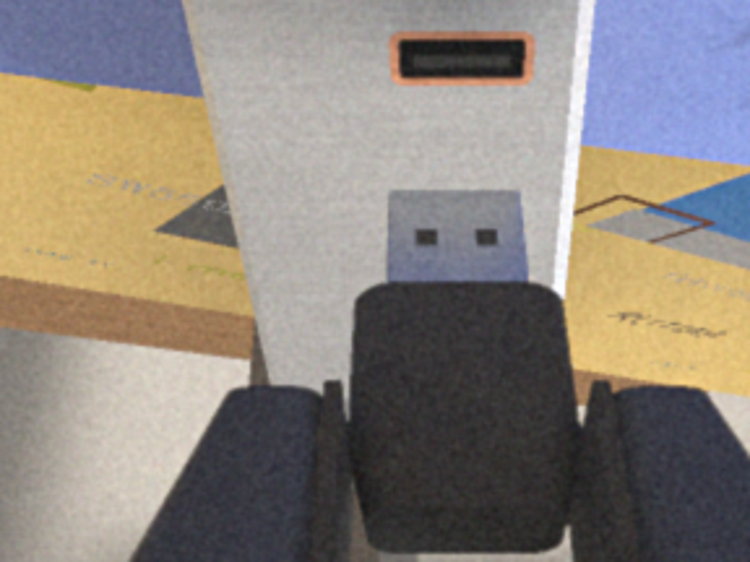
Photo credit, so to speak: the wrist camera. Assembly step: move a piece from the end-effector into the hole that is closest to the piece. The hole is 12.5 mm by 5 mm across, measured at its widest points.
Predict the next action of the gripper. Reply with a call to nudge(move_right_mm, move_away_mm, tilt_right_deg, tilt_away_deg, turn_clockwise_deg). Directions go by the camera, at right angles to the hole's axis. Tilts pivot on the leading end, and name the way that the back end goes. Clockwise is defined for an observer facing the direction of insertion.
nudge(0.6, -6.8, -2, -3, -2)
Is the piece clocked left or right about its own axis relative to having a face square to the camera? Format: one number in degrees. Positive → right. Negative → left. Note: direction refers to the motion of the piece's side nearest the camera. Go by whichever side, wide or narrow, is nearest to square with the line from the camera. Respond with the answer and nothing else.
3
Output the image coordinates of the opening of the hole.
[461, 59]
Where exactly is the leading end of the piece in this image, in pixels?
[453, 204]
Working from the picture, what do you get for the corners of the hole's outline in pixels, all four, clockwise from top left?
[397, 38], [526, 38], [524, 79], [399, 79]
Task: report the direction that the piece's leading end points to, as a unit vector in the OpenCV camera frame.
[0.00, -0.68, 0.73]
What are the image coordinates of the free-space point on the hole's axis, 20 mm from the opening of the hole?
[460, 205]
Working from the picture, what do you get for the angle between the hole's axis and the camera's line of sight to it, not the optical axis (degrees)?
37
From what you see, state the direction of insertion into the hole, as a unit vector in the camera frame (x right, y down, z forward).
[0.04, -0.64, 0.76]
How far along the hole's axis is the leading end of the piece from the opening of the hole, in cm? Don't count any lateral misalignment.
1.3 cm
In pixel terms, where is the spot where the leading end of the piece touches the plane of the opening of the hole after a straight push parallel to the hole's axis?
[454, 111]
